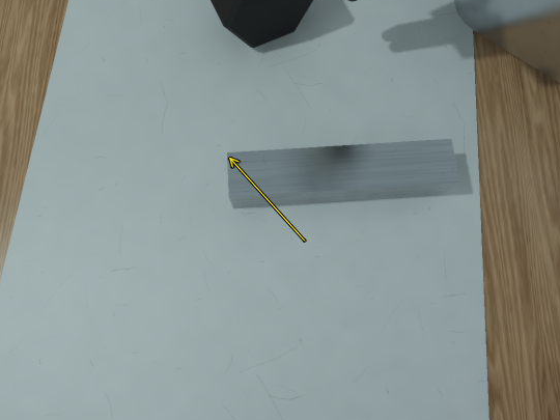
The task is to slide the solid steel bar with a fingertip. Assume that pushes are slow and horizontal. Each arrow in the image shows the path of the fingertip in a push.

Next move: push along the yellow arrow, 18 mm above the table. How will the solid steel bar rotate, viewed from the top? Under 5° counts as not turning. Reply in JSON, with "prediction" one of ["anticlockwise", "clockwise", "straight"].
{"prediction": "clockwise"}
